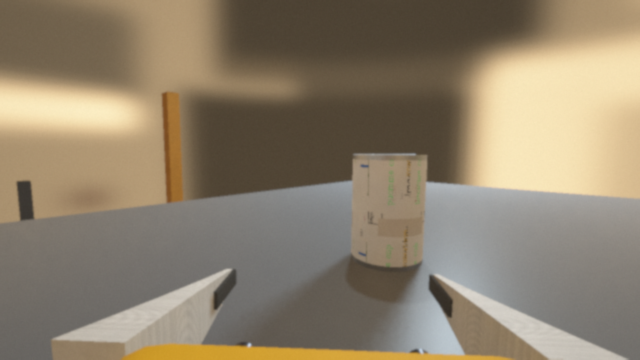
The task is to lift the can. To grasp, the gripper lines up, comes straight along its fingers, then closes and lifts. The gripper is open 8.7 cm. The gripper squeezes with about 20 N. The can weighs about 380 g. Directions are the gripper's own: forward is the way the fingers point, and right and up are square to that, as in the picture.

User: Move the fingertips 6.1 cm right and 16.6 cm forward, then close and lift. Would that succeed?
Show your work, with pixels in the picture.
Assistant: Open fingertips: (348, 207) and (434, 209)
Their height above the table: 5.5 cm
Way in: clear.
The fingers overlap it by 2.8 cm from their tips.
Width at the pads: 7.0 cm
Once gripped, the pads press on it about 15° from head-on.
Weight: about 380 g
Center of mass: (387, 207)
The pads can hold that.
Answer: Yes.

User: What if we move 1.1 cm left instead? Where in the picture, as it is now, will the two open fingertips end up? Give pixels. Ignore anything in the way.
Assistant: (213, 275) and (403, 280)

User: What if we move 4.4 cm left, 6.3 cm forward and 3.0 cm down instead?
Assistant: (205, 276) and (330, 280)

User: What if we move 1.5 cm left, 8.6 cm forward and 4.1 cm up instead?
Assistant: (254, 173) and (371, 174)

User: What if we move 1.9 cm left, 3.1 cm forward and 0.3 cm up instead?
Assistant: (221, 247) and (375, 250)

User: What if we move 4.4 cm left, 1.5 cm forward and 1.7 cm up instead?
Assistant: (161, 229) and (330, 232)

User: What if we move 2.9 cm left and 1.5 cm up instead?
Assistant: (174, 243) and (364, 247)

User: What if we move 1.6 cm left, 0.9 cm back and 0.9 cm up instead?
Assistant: (192, 264) and (396, 270)
